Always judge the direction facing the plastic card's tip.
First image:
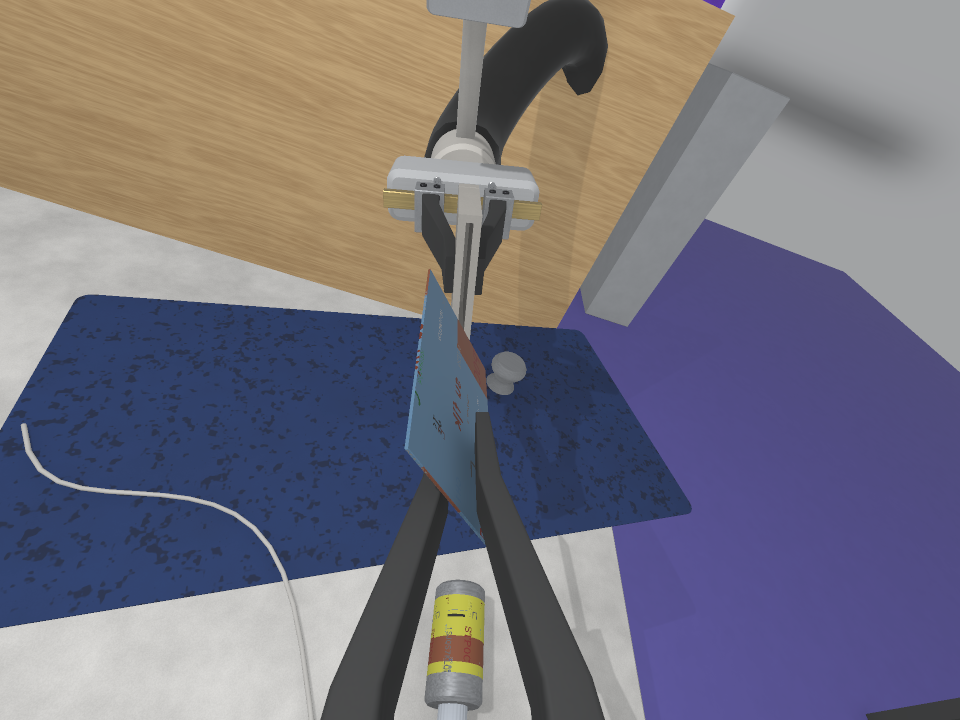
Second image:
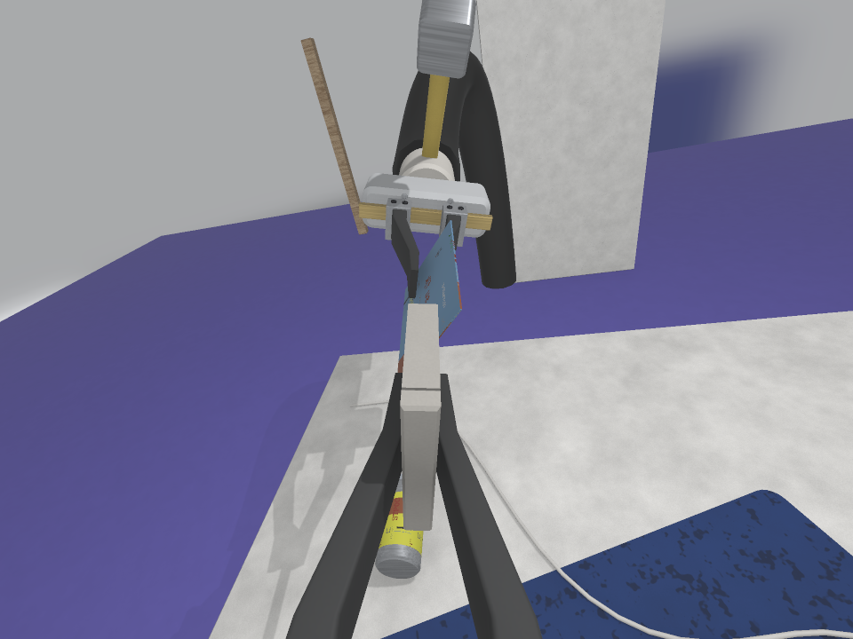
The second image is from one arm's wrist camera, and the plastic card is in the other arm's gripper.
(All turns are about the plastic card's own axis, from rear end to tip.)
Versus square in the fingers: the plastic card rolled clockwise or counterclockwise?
Clockwise
